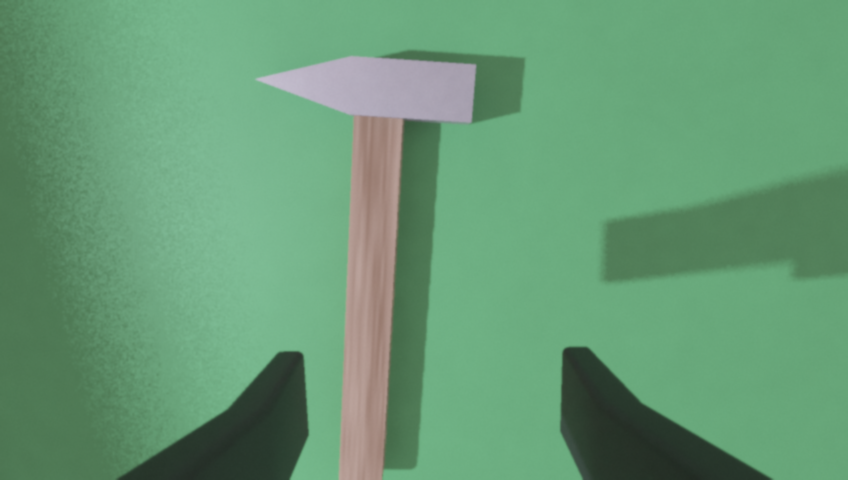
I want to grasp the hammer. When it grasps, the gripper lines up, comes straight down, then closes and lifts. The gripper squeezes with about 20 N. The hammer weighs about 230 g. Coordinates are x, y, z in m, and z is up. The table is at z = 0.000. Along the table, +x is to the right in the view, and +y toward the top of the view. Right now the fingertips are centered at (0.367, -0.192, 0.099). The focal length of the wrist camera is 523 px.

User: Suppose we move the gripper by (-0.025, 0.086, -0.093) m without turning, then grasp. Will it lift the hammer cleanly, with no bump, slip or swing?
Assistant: No.

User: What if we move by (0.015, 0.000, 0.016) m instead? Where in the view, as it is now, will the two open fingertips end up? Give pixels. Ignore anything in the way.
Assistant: (361, 431) and (652, 426)

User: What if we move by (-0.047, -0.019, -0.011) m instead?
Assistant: (142, 443) and (370, 439)

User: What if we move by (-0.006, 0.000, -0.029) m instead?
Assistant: (309, 349) and (516, 346)

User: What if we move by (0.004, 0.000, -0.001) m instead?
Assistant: (322, 396) and (575, 392)

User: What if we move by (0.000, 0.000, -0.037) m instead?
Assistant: (334, 339) and (531, 336)

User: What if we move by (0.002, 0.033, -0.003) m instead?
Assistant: (310, 257) and (571, 253)

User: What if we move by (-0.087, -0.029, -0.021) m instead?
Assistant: (27, 454) and (236, 451)

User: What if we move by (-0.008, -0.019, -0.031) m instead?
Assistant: (305, 405) and (504, 402)
